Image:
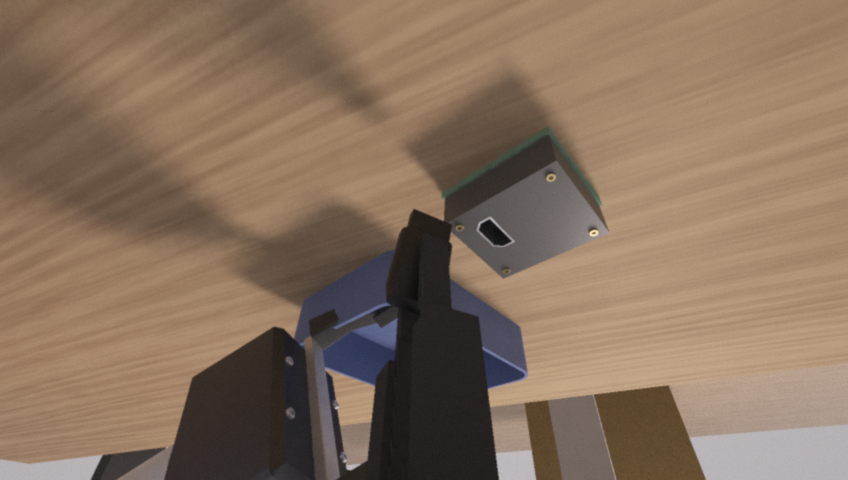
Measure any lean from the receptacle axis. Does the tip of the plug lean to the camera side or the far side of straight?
It leans to the camera side, by 5°.

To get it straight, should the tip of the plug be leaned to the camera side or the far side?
Lean it 5° to the far side.

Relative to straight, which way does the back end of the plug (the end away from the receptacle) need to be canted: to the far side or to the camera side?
Camera side

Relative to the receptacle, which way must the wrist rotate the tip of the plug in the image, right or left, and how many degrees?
Left, 6 degrees

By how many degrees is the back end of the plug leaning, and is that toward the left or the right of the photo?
6°, toward the left.

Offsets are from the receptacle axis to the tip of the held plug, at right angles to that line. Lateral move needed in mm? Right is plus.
29.9 mm

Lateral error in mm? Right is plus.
-29.9 mm

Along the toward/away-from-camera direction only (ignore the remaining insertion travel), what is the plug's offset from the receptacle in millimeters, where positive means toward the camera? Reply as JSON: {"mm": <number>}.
{"mm": 16.2}

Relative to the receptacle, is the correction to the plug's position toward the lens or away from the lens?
Away from the lens

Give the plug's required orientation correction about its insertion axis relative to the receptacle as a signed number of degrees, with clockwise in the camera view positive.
24°

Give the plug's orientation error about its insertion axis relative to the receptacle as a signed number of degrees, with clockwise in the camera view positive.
-24°

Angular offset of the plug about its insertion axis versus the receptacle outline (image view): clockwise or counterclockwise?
counterclockwise
